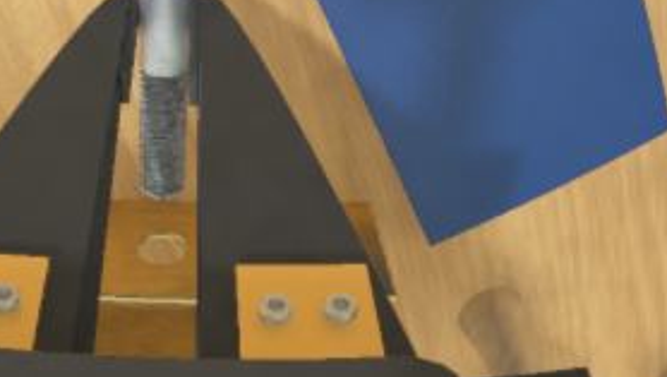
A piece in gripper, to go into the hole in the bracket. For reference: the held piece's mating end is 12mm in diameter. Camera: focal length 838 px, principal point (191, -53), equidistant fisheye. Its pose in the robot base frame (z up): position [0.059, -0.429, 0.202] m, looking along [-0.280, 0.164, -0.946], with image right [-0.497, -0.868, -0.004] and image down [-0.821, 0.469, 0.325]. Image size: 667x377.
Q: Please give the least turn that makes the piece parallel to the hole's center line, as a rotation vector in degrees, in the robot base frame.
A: [3, 5, 0]
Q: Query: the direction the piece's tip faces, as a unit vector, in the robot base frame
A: [-0.85, 0.52, -0.11]
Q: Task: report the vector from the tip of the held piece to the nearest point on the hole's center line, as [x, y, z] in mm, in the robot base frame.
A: [0.0, 0.0, -0.2]
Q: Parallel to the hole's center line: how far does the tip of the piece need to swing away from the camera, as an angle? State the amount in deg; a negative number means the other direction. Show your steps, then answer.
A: Tip at (161, 184)
50 mm back along its center line: (164, 17)
If it were straight, that would be at (164, 6)
The difference has a component of 9.5 px towards the camera
At about 1.74 px/mm, that's 9.5 / 1.74 = 5.5 mm
Its back end leans asin(5.5 / 50) = 6° that way, so its tip points away from the camera
Answer: -6
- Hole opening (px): (161, 247)
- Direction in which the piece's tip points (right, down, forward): [-0.03, 0.90, 0.43]
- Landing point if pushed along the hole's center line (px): (161, 248)
